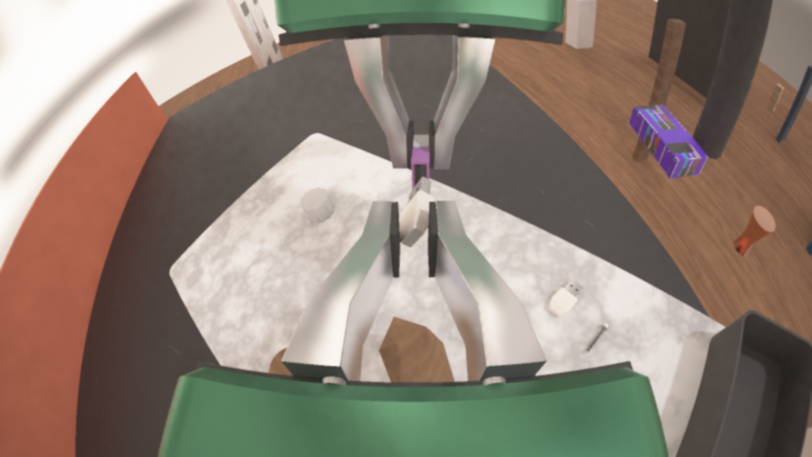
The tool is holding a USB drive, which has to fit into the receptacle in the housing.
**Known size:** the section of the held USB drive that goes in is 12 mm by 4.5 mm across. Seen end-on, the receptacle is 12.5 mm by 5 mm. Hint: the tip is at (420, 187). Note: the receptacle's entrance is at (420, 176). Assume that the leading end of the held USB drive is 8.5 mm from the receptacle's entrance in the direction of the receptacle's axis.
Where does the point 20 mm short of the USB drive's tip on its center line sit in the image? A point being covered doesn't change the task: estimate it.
(415, 218)

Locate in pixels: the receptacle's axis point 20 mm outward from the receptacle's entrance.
(419, 204)

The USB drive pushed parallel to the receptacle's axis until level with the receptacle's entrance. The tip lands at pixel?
(420, 176)

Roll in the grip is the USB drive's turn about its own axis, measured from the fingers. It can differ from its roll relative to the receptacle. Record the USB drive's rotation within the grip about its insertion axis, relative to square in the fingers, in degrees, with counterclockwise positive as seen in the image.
-31°

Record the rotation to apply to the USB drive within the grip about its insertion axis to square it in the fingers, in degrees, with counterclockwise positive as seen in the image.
+31°

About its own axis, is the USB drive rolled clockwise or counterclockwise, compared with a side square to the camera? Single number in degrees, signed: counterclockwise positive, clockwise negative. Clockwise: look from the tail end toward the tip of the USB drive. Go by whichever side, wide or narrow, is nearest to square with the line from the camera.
-24

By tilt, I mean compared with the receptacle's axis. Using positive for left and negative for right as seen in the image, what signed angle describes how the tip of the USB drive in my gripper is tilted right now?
-4°

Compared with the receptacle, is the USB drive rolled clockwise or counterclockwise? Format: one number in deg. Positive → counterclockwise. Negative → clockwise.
-31

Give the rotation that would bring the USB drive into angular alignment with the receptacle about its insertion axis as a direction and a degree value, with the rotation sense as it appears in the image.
anticlockwise 31 deg
